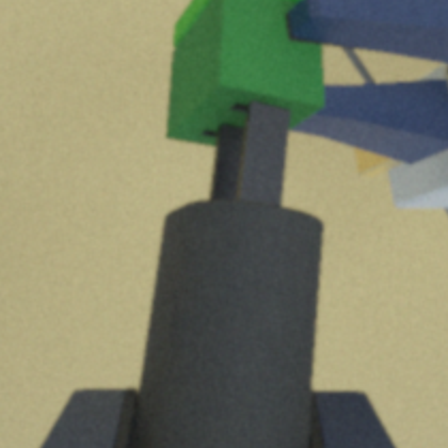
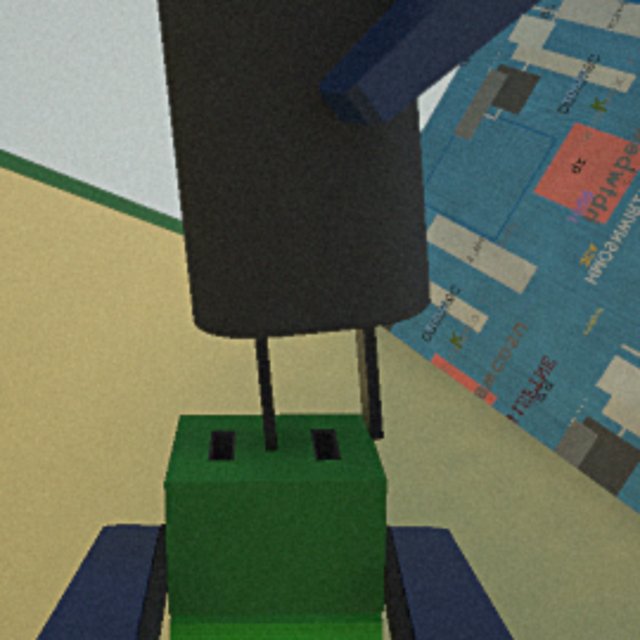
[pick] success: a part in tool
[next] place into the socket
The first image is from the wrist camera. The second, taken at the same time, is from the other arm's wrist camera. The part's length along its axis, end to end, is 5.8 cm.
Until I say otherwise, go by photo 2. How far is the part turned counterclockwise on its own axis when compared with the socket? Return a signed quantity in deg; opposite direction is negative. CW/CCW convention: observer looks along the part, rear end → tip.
2
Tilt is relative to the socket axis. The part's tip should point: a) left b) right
a
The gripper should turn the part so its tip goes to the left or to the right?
So the tip goes to the left.
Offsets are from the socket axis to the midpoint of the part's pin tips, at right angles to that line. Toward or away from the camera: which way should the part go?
Toward the camera
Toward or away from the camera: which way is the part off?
Away from the camera
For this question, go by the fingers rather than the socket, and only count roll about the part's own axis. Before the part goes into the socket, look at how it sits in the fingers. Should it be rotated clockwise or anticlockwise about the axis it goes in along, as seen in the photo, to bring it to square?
It should be rotated anticlockwise.
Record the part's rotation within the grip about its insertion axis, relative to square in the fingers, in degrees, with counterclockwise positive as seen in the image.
-20°
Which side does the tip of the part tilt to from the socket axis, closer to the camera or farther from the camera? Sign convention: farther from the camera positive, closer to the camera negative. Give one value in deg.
-3
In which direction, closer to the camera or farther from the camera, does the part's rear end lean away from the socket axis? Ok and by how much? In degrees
Farther, 3°
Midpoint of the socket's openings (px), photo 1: [239, 123]
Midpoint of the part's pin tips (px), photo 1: [252, 116]
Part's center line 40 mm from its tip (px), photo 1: [221, 392]
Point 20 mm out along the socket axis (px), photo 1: [235, 246]
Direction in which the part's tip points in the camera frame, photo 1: [0.11, -0.95, 0.30]
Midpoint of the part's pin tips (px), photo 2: [322, 436]
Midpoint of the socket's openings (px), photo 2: [273, 444]
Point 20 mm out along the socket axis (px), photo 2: [273, 288]
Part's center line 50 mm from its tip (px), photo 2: [285, 20]
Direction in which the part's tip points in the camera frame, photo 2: [0.10, 0.98, 0.15]
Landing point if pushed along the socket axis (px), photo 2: [321, 443]
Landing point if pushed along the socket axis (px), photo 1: [252, 111]
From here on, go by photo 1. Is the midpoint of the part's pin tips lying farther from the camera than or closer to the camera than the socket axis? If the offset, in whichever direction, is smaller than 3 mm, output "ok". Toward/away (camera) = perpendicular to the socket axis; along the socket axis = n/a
Closer
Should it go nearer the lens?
No
